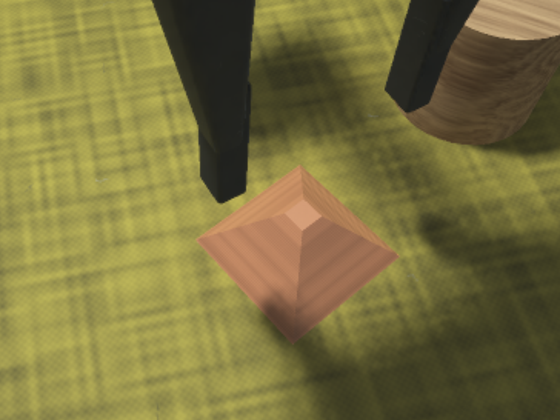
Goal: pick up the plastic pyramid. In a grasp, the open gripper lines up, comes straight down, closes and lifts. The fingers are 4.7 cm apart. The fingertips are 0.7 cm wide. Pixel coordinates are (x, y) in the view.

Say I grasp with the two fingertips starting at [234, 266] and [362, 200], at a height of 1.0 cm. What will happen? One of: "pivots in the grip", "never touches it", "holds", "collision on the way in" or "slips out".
slips out
